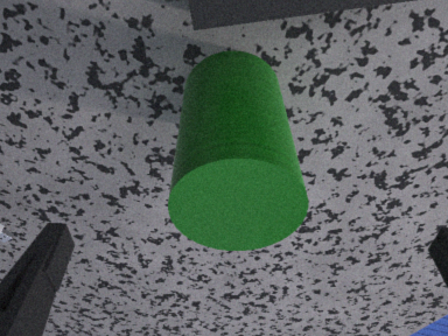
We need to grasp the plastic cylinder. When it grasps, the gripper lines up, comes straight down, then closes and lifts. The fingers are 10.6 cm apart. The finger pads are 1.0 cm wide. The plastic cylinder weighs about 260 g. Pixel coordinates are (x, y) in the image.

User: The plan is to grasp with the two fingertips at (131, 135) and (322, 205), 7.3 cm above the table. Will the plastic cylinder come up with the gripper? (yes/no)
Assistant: yes
